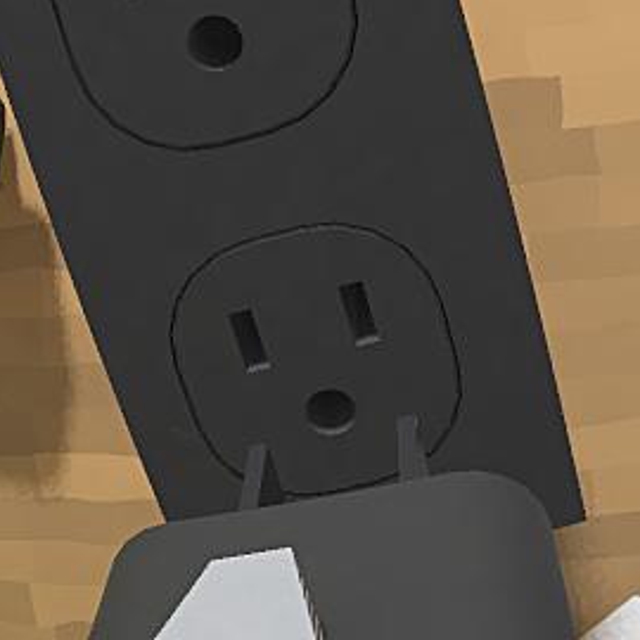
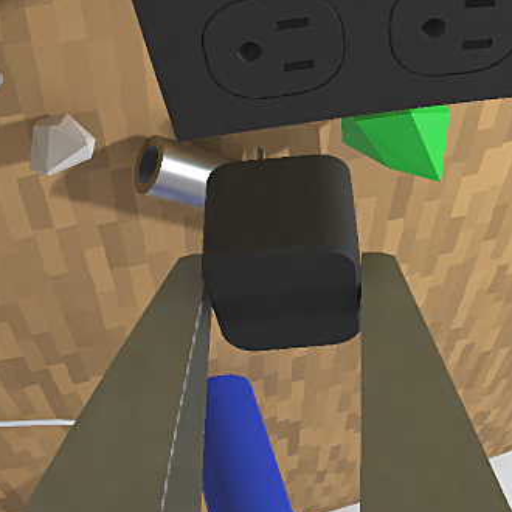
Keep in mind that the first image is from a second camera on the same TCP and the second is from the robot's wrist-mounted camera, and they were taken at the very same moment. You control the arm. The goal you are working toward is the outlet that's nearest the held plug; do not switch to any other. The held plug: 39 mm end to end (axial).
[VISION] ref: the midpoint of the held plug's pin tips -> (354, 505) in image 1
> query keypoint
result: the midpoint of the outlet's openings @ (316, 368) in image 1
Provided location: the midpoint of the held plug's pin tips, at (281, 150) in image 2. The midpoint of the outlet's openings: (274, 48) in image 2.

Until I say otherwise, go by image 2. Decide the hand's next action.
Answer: Swing the held plug's back end 2.4 degrees right, pivoting on its leading end. Roll it 2.0 degrees counterclockwise, as seen from its back end. Shift the held plug 4.4 mm towards the camera. Then guide it straight in.
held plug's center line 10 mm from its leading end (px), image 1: (352, 576)
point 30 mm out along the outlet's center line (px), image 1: (304, 512)
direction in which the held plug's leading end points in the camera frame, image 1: [0.05, -0.24, 0.97]
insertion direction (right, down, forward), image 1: [0.04, -0.19, 0.98]
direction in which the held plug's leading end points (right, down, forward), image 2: [-0.10, -0.79, 0.61]
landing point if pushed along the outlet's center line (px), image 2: (274, 62)
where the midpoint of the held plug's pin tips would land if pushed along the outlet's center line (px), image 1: (355, 362)

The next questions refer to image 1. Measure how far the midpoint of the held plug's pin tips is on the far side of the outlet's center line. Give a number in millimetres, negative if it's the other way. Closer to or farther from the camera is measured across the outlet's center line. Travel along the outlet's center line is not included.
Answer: -0.9

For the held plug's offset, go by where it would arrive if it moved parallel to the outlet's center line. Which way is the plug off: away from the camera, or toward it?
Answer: toward

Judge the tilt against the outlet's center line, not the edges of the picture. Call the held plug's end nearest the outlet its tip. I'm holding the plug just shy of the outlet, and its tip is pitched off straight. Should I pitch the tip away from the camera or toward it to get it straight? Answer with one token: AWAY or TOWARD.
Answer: AWAY
